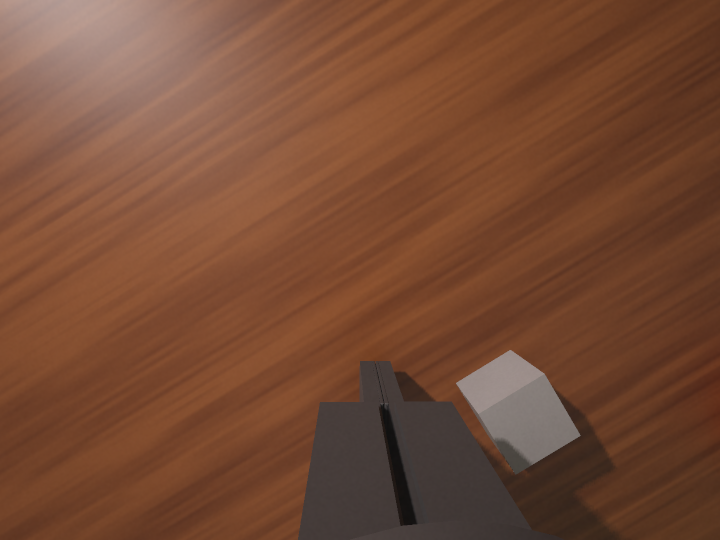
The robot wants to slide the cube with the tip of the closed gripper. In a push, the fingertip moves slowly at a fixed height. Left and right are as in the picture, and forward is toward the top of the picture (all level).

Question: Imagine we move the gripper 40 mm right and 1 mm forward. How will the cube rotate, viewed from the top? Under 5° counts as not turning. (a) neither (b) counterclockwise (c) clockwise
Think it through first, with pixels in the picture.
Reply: The push goes from (374, 389) to (488, 385).
In the picture, it goes mostly right.
The center of mass is at (512, 407). Projected to the push's height, it's at (504, 398).
The push's line passes above the center of mass.
Pushing right, above the center of mass, turns it clockwise.
Answer: c
